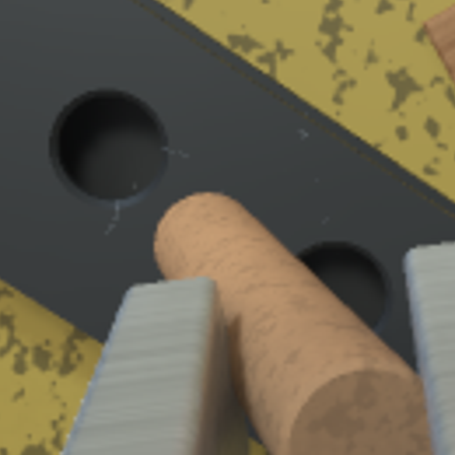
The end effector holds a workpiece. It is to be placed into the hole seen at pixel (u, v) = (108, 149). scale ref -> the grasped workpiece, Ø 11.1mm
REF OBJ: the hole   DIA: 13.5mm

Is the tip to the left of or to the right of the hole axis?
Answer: Right
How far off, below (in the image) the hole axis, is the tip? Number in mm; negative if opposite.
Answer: 5.7
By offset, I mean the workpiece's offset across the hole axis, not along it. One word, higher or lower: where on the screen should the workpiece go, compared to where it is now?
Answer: higher
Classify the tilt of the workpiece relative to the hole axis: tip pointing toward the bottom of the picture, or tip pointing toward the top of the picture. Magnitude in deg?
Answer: 1 degree up
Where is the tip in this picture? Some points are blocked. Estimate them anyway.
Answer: [206, 243]
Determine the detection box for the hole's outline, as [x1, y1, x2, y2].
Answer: [56, 96, 161, 201]
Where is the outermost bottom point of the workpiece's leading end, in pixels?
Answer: [207, 289]
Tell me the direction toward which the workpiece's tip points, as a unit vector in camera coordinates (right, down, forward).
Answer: [-0.26, -0.25, 0.93]
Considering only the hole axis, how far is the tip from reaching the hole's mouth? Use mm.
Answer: Unclear when looking along the axis: probably 21 to 39 mm. A look from the side would settle it.
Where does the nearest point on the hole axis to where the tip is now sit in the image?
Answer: [58, 190]
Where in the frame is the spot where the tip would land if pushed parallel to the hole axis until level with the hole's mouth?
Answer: [230, 194]
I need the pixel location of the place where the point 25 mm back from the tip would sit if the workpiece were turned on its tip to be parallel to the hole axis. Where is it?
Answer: [177, 302]
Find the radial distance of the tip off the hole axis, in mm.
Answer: 16.4
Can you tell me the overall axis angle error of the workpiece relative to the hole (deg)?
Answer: 15
